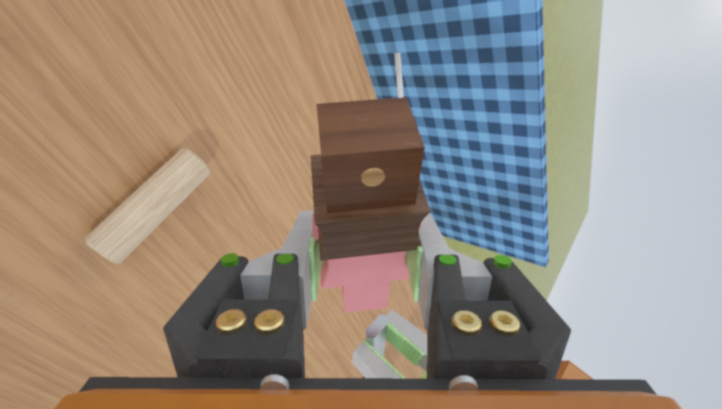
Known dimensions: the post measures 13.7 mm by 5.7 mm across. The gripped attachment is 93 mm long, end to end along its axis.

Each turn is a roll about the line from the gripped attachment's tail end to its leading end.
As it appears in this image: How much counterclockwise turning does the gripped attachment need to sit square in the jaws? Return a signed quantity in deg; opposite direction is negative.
-8
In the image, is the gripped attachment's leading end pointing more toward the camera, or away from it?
away
